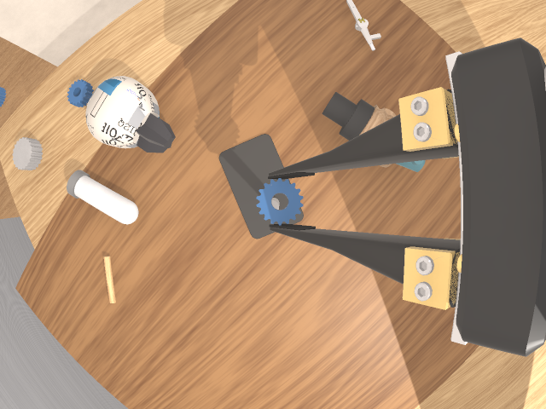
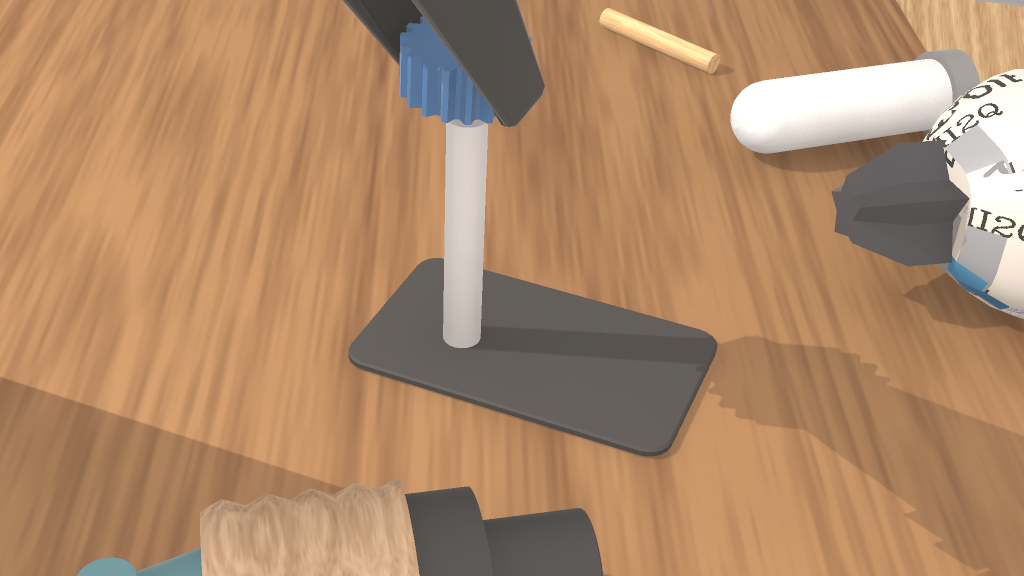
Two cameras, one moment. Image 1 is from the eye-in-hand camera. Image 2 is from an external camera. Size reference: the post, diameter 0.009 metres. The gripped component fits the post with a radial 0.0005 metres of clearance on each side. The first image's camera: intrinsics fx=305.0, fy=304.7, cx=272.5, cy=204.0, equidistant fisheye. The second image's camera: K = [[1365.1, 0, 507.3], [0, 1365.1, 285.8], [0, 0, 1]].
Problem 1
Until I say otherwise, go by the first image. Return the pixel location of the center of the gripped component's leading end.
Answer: [279, 201]

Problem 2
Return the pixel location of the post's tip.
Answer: [272, 207]

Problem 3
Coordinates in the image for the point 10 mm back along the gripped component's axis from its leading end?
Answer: [279, 201]

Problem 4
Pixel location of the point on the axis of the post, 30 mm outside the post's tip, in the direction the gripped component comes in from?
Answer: [270, 210]

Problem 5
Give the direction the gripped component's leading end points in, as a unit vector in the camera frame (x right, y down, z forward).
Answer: [0.02, -0.01, 1.00]

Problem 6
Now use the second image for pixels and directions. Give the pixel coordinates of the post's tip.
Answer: [467, 117]

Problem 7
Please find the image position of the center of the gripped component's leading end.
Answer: [463, 91]

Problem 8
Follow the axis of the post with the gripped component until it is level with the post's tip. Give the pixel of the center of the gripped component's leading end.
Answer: [463, 132]

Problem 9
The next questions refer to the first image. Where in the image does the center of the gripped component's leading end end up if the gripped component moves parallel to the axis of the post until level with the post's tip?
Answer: [279, 200]

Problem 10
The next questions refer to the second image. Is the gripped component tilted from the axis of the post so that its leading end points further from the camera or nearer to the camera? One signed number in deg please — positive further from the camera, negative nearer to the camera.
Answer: 2

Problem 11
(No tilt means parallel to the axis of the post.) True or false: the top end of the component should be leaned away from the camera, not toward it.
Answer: True

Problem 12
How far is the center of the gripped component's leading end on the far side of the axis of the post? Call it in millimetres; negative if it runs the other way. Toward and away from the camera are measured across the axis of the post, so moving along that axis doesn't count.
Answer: -6.3

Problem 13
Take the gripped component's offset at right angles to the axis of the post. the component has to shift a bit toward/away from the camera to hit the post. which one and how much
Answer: away, 6.3 mm
